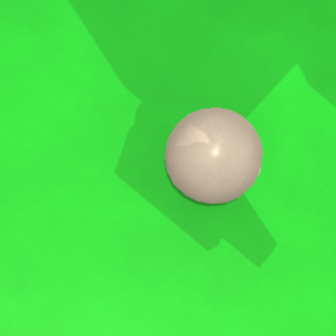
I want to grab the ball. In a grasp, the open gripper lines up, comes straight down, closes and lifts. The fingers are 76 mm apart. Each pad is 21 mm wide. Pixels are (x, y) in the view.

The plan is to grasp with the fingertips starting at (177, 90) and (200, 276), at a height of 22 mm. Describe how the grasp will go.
It's held firmly, and lifts cleanly.
